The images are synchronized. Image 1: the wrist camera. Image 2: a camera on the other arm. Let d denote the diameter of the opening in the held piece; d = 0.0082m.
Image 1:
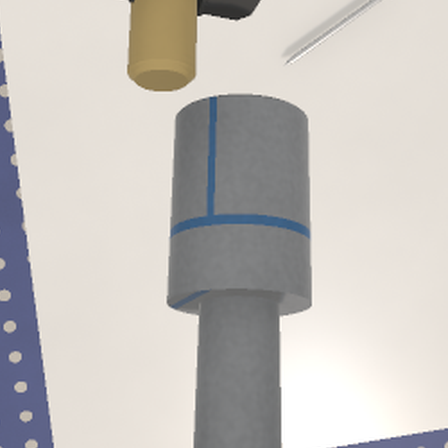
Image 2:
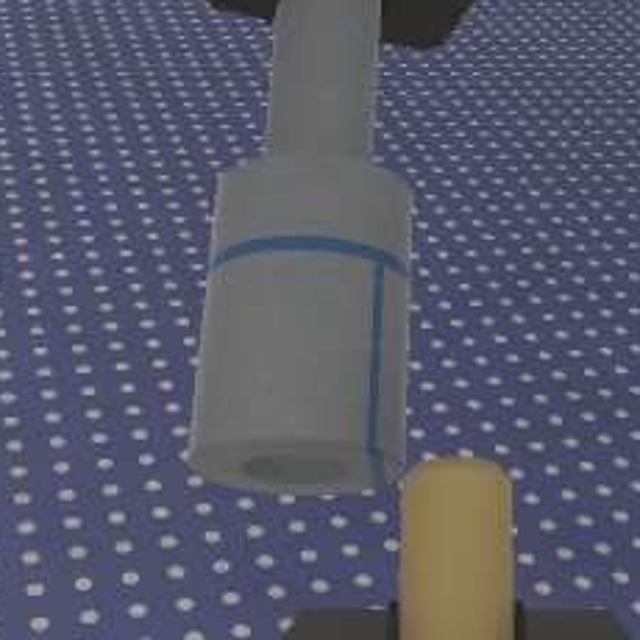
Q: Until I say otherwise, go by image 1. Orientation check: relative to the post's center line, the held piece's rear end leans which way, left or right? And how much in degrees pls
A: Left, 1°
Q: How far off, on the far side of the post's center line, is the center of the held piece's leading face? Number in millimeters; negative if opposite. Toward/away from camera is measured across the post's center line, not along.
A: +8.6
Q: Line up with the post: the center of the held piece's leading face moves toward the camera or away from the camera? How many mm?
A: Toward, 8.6 mm
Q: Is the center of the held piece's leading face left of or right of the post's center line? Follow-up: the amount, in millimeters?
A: Right, 9.2 mm
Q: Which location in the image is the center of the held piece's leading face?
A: (241, 119)
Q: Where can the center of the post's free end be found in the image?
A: (161, 80)
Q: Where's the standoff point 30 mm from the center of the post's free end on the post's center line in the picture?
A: (151, 363)
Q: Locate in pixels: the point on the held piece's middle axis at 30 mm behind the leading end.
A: (238, 385)
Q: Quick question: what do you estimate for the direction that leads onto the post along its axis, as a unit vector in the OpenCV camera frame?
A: [-0.01, -0.90, 0.45]
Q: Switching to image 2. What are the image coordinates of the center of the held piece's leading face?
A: (296, 470)
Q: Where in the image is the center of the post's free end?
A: (456, 467)
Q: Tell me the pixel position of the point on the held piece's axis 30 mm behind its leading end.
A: (322, 102)
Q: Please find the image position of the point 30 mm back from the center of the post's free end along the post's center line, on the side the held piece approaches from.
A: (456, 84)
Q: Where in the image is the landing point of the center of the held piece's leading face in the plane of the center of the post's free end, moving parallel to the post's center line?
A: (295, 483)
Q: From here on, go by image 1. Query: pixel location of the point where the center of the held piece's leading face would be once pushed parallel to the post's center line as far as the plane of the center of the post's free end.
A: (241, 111)
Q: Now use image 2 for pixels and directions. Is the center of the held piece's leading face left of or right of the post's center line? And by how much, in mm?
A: Left, 11.4 mm
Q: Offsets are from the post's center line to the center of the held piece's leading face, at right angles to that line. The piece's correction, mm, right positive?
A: 11.4 mm
